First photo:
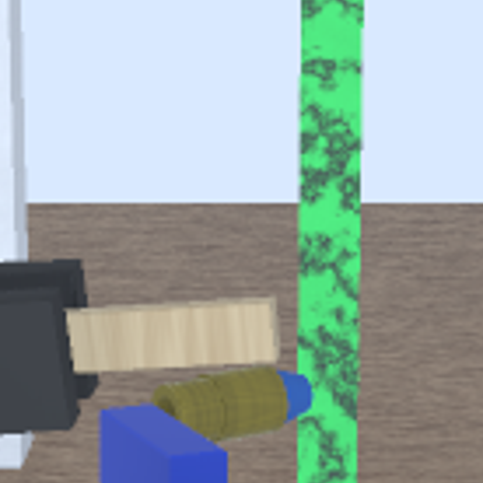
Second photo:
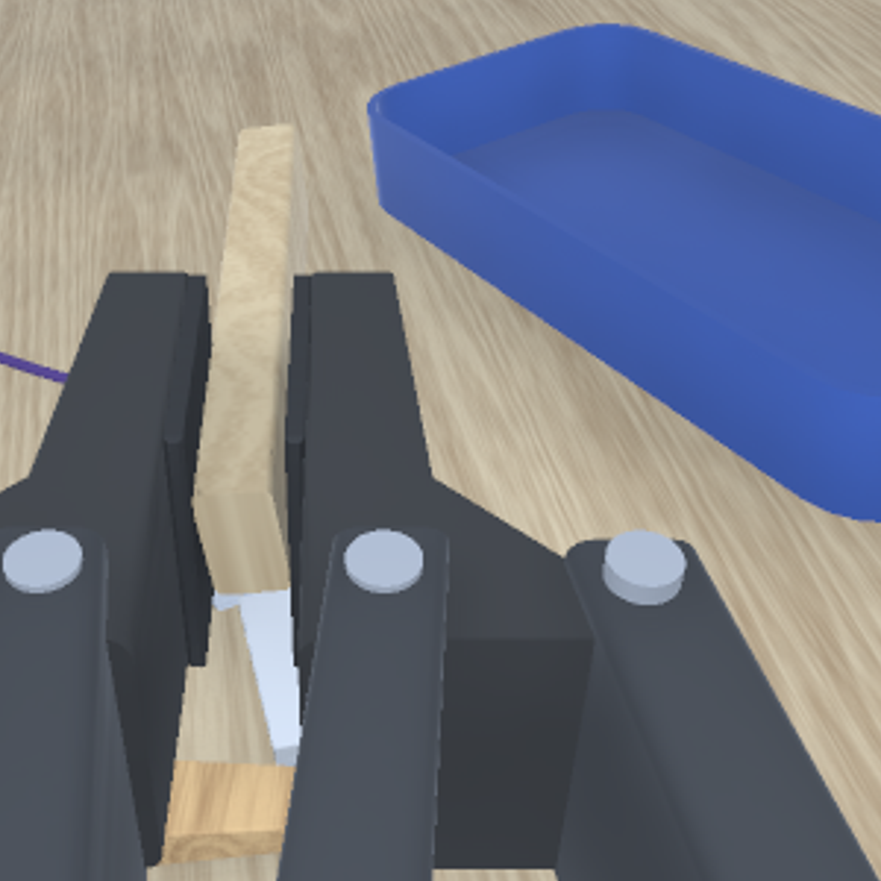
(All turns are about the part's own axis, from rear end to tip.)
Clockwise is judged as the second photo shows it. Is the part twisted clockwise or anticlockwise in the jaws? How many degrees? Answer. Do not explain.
7.1° anticlockwise
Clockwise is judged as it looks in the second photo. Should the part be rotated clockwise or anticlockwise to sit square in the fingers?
clockwise
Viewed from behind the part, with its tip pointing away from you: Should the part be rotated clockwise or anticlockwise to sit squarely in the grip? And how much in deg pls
7.1° clockwise
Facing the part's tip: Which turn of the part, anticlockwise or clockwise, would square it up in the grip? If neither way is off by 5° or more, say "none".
anticlockwise
